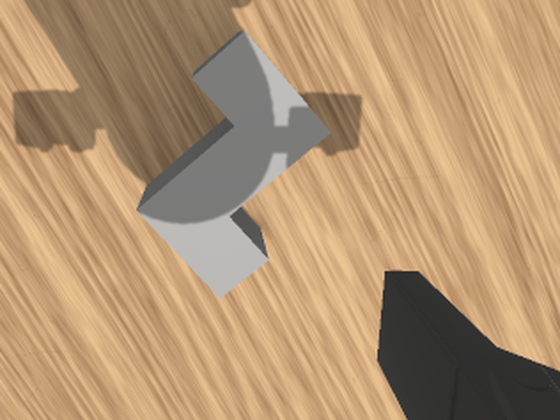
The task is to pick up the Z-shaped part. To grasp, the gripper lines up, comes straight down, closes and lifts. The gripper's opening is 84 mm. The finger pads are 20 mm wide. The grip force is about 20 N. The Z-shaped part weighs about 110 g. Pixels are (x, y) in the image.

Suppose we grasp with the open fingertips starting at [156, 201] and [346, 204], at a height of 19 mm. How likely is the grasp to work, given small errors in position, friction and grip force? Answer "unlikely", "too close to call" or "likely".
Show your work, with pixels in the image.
Way in: a finger hits the Z-shaped part at [153, 227].
Answer: unlikely
